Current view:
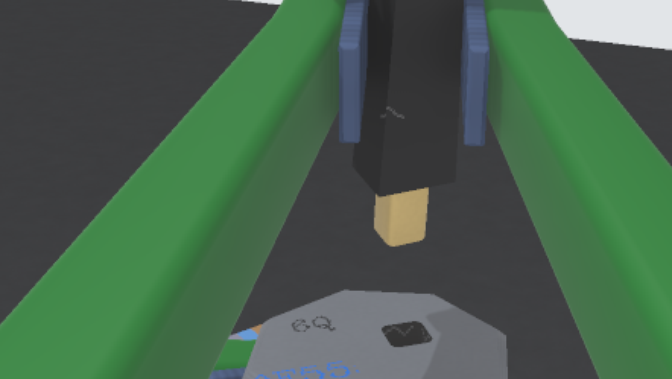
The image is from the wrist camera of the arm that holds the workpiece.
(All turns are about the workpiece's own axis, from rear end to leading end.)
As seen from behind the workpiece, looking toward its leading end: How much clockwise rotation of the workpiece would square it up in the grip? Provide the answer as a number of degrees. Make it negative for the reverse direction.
27

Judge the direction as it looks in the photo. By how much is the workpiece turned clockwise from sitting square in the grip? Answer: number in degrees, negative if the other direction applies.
-27

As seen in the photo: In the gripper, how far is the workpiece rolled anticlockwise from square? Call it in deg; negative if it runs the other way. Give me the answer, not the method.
27

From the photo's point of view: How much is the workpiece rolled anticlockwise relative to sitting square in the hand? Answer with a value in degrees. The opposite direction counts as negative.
27

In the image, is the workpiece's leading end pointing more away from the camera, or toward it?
Away
